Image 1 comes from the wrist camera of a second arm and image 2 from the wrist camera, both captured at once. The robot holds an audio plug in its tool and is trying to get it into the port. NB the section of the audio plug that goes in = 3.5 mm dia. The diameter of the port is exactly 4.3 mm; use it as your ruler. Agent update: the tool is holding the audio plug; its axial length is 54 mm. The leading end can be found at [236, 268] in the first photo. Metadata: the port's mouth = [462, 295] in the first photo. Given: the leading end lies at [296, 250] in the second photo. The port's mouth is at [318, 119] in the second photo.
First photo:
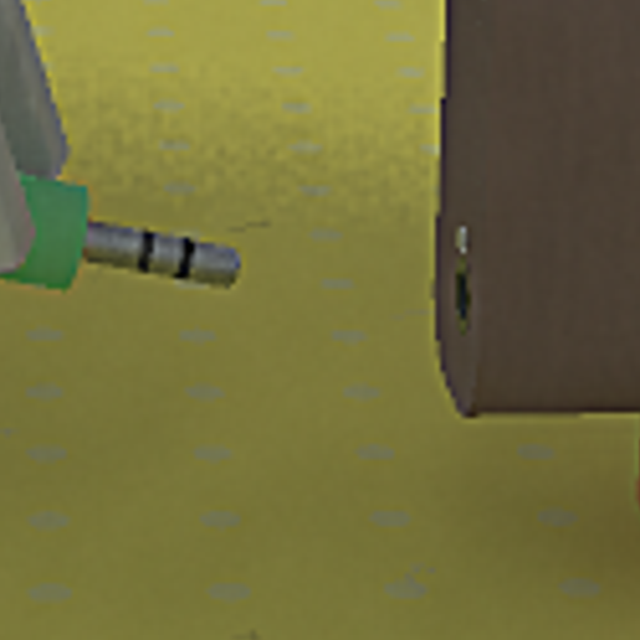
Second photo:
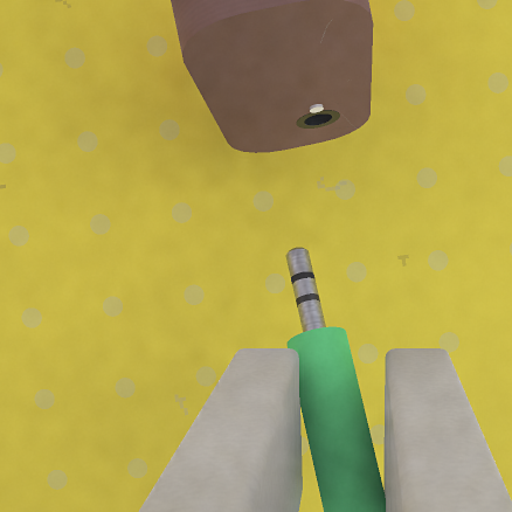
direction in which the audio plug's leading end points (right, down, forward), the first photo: [0.92, 0.17, 0.35]
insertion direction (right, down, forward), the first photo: [0.97, -0.02, 0.24]
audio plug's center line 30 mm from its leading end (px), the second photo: [340, 443]
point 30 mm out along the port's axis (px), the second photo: [358, 317]
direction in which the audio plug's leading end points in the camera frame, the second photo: [-0.23, -0.96, 0.18]
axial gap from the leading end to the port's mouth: 18 mm
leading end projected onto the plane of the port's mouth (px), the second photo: [271, 128]
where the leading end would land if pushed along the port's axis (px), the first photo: [448, 265]
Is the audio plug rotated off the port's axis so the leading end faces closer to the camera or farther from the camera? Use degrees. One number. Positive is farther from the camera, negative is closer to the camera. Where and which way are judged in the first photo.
6.2
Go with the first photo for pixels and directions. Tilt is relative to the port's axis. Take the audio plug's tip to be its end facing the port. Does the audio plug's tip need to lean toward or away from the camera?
It needs to lean toward the camera.
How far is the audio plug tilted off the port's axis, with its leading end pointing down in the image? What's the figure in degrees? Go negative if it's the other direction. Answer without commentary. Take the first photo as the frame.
11.3
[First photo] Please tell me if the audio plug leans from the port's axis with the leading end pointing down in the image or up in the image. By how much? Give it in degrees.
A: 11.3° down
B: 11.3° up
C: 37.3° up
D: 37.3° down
A
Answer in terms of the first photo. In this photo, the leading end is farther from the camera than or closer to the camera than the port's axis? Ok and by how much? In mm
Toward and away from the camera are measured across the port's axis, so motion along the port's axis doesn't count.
farther, 7 mm
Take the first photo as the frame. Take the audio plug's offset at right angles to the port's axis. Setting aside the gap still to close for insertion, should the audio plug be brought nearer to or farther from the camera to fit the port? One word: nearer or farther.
nearer
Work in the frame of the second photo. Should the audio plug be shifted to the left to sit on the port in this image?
No
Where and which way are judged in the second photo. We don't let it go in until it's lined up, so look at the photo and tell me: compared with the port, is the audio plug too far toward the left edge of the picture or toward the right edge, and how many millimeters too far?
Toward the left edge, 7 mm
